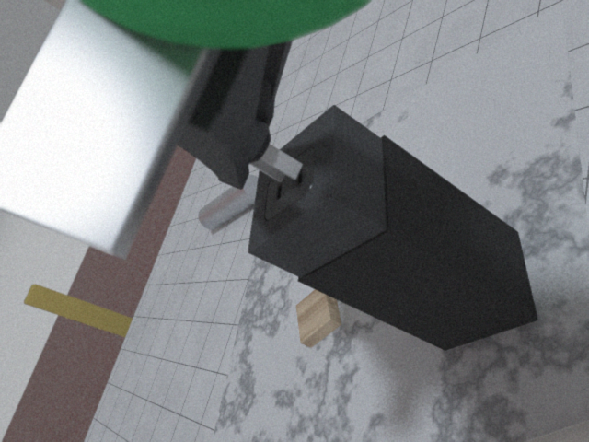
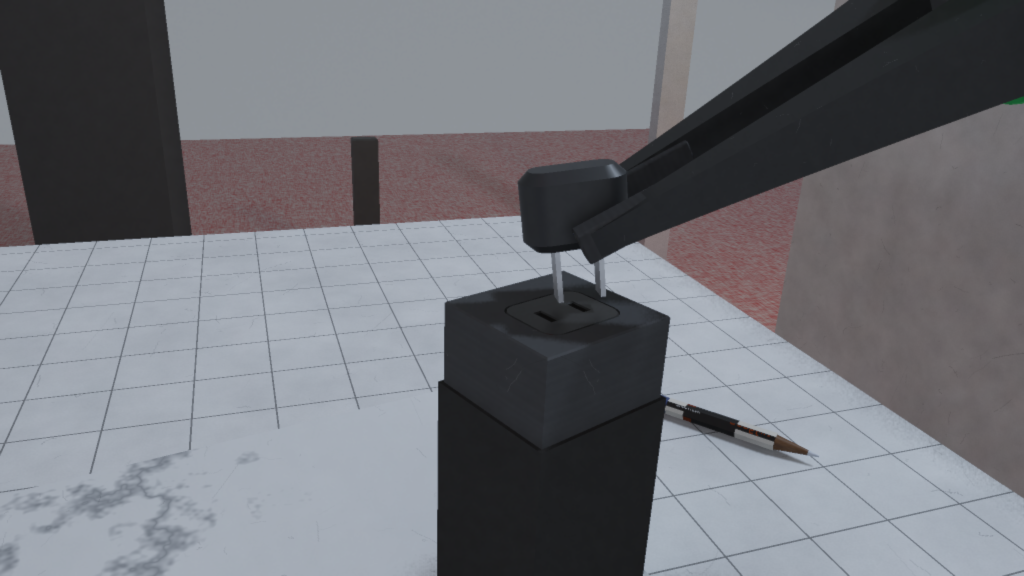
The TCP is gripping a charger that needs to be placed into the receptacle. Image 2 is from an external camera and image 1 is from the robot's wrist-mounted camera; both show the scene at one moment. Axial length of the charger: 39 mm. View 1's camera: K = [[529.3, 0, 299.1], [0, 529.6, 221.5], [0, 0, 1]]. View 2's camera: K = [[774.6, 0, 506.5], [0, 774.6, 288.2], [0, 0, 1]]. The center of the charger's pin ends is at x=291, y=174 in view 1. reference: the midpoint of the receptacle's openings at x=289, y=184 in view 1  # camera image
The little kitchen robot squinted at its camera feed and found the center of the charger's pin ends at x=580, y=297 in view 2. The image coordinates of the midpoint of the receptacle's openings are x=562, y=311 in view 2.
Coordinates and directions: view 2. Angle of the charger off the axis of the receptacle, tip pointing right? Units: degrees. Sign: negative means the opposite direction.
8

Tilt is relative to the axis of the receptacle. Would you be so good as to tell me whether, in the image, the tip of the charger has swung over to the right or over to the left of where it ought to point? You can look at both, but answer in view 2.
It has swung 8° over to the right.

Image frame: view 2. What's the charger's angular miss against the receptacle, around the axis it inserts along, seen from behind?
30 degrees clockwise

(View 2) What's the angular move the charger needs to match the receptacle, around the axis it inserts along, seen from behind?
30 degrees counterclockwise

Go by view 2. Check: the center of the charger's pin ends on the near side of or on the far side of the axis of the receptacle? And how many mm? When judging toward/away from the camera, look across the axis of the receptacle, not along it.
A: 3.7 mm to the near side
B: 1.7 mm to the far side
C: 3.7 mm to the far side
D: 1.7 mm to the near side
C

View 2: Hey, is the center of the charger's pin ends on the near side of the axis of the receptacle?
No

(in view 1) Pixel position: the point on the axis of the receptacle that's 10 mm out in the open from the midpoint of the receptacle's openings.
x=268, y=172

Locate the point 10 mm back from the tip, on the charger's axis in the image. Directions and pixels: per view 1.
x=269, y=160

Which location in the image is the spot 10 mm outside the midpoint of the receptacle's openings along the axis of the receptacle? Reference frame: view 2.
x=564, y=279

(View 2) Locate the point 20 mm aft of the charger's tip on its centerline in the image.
x=575, y=232

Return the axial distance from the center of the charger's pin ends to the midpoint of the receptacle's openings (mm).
3.4

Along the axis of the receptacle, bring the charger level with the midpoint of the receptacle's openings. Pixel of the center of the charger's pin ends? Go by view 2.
x=579, y=307

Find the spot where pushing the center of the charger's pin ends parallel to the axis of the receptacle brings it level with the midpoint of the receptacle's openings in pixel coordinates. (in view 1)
x=298, y=178

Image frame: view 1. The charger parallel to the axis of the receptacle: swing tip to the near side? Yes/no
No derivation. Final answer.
No

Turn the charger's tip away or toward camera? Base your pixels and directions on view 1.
away
